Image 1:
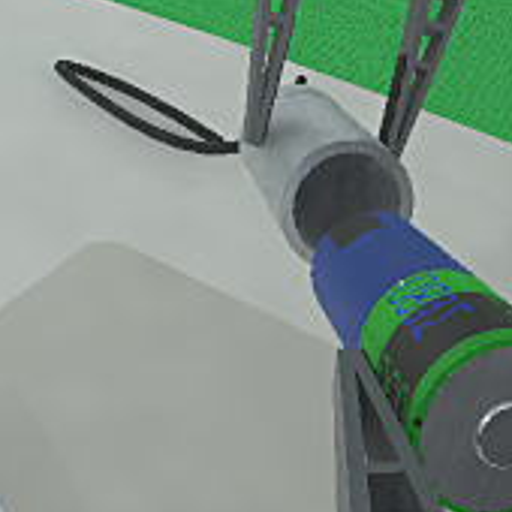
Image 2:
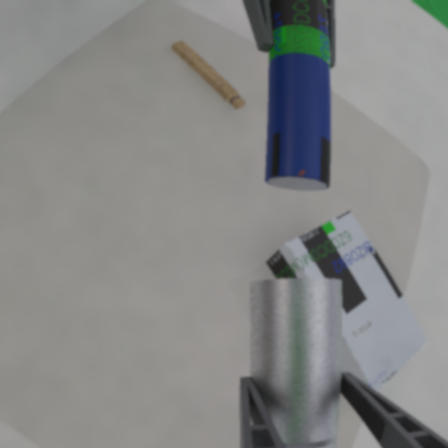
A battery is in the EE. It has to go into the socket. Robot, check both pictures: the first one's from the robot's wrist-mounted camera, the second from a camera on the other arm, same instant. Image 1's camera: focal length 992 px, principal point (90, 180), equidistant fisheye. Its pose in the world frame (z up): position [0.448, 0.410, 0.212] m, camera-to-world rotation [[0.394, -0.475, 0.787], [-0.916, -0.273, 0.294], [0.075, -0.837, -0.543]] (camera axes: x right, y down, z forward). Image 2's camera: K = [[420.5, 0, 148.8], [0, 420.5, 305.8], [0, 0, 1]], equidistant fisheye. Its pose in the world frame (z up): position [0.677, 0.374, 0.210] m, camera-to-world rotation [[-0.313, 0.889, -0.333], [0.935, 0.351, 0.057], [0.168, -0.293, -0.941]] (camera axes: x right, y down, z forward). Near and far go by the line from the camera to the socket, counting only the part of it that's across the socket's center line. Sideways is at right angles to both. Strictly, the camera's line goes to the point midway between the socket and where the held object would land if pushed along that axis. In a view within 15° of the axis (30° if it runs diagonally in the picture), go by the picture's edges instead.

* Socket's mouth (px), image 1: (347, 207)
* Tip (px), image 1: (370, 270)
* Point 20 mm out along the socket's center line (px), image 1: (374, 241)
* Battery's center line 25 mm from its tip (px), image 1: (405, 311)
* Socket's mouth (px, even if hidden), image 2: (295, 281)
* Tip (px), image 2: (297, 184)
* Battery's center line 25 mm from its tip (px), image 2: (299, 111)
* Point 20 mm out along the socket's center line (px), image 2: (292, 215)
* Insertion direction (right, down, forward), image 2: [0.01, 1.00, -0.01]
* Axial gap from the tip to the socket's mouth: 31 mm
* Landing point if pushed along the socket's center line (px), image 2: (302, 282)
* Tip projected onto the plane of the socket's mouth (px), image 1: (330, 213)
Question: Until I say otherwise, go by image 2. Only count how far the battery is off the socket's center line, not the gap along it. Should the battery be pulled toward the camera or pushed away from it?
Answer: pulled
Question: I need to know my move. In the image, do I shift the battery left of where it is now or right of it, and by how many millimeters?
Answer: Left of it, 2 mm
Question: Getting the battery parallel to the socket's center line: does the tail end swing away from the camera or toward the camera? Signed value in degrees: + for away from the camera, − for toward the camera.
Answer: 4.1
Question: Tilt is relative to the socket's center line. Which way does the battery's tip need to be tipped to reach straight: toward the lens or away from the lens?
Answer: Toward the lens, by 4.1°.
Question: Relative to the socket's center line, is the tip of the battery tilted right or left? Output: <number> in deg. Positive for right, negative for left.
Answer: -7.4
